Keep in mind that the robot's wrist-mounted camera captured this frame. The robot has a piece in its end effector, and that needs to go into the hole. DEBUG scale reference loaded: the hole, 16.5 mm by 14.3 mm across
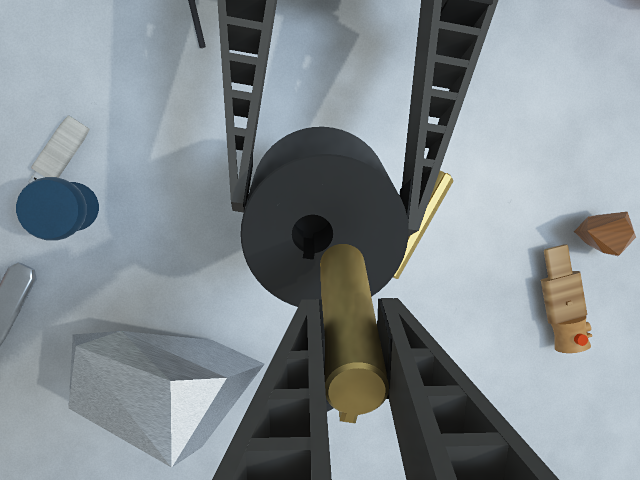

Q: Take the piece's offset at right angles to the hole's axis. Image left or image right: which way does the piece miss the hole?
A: Image right

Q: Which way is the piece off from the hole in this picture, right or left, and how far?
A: Right, 8.6 mm

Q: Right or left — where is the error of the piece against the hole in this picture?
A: Right

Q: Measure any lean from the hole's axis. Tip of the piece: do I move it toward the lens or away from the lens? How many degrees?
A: Away from the lens, 2°

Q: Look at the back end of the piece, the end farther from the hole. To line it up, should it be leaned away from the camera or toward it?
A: Toward it

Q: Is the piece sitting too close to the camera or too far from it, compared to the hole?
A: Too far
